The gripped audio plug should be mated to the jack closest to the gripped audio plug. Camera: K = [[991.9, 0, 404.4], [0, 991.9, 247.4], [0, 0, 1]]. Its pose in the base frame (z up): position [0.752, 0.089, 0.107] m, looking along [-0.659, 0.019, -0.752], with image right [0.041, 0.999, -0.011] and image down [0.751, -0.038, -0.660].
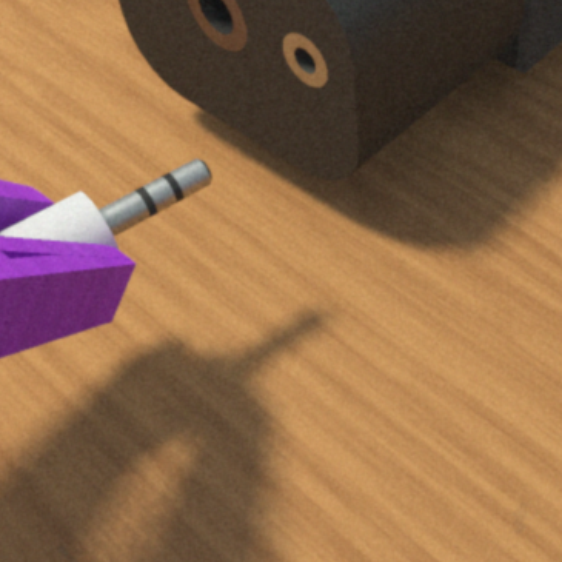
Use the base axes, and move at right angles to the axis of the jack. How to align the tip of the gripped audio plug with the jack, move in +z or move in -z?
+z

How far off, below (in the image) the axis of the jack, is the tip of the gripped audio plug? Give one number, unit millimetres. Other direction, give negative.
+4

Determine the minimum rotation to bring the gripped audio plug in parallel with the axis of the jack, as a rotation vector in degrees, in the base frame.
[0, 0, 11]

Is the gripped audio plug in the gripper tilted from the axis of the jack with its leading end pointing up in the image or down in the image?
down

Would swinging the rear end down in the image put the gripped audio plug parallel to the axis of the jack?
yes

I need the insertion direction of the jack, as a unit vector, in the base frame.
[-0.74, 0.67, 0.00]

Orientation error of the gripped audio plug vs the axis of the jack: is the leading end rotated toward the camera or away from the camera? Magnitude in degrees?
7 deg toward

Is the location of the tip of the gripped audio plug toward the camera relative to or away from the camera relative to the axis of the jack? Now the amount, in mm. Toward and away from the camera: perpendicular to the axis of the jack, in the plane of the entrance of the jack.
2 mm away

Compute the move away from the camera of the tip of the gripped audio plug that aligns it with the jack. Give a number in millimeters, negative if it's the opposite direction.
-2

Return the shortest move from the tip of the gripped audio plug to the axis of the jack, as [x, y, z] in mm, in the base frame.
[-1.1, -1.2, 3.7]
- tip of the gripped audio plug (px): [206, 169]
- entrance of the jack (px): [305, 60]
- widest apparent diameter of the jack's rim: 30 px
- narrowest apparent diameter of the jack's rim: 16 px
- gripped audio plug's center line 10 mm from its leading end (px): [131, 209]
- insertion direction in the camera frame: [0.64, -0.58, 0.50]
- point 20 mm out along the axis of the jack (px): [185, 145]
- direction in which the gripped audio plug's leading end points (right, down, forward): [0.77, -0.49, 0.41]
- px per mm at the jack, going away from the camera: 4.3
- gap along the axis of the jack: 19 mm
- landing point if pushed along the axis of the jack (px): [316, 88]
